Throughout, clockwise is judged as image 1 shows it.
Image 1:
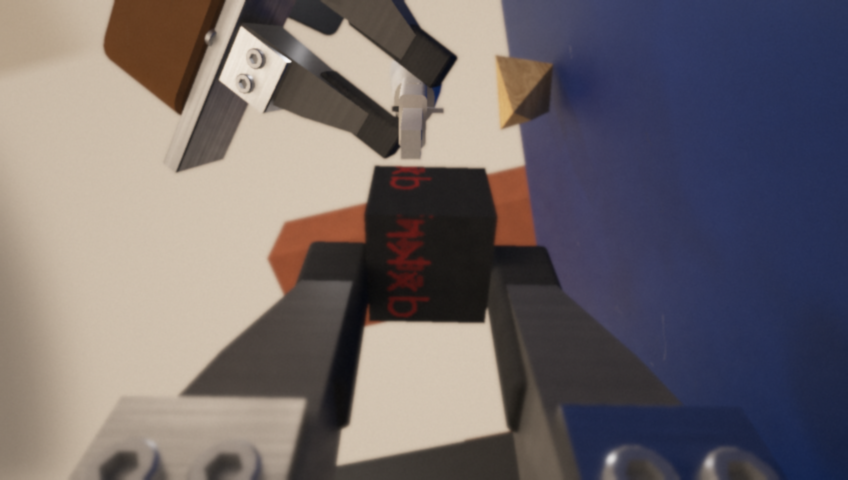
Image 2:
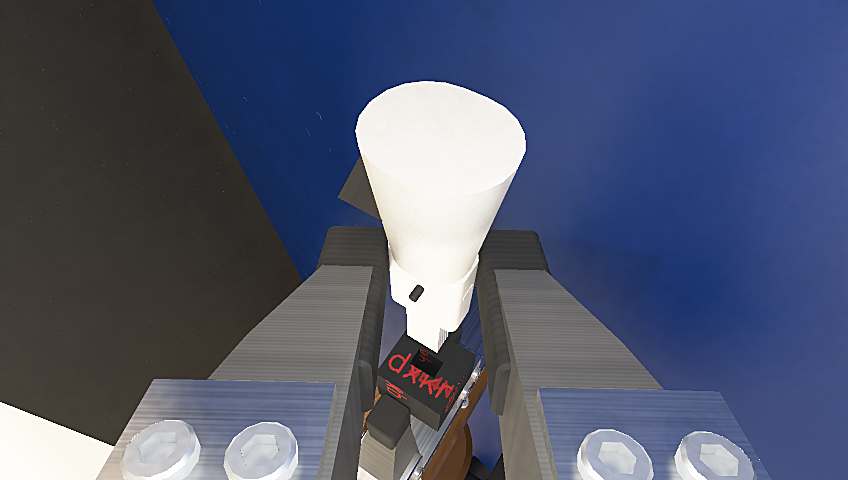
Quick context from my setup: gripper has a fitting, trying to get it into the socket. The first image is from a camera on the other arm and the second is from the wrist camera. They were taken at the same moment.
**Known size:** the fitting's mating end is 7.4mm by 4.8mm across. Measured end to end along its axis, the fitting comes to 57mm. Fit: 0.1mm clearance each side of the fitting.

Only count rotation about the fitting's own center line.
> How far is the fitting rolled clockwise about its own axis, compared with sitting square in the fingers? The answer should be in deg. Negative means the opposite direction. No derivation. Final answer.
-31
